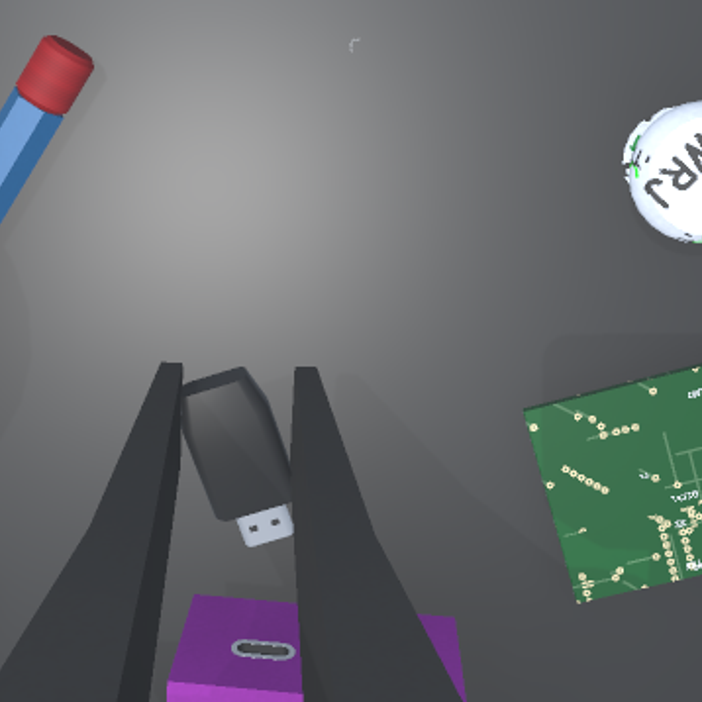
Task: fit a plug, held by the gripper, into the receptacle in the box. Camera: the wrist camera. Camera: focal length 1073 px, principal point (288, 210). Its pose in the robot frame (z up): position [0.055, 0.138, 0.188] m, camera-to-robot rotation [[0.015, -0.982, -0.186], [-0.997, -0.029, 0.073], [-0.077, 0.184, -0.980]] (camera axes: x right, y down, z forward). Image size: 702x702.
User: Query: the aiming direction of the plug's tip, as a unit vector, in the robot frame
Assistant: [-0.94, -0.30, -0.15]
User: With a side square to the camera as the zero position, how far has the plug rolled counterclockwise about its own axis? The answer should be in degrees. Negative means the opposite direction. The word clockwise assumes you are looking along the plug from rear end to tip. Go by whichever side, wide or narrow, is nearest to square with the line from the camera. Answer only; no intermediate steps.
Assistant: -10
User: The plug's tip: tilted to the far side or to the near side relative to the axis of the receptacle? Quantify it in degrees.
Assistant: far side, 8 deg
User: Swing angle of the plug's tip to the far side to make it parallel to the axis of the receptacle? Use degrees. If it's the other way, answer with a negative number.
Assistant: -8
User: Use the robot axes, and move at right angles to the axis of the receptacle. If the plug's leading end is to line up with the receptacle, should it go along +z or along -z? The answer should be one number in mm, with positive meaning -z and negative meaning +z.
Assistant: -3.7
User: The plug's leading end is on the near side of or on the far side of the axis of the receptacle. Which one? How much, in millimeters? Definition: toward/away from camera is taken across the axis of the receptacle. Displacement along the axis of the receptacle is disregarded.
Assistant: far side, 3.7 mm
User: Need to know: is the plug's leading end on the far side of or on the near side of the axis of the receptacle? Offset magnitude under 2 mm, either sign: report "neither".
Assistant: far side
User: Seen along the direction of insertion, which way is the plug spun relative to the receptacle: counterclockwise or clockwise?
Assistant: It's spun counterclockwise.
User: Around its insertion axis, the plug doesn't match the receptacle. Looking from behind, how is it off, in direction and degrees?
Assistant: Counter-clockwise by 6°
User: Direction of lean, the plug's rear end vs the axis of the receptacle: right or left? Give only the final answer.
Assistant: left
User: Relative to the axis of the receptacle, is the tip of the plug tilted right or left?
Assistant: right
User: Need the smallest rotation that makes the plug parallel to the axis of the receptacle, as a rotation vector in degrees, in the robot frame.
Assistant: [0, 9, -19]
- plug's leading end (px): (270, 537)
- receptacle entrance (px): (263, 649)
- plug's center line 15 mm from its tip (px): (241, 460)
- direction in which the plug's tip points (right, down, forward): [0.30, 0.91, 0.30]
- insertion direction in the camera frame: [-0.05, 0.98, 0.19]
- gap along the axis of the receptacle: 17.7 mm
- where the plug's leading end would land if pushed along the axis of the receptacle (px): (265, 636)
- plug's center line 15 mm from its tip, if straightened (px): (275, 450)
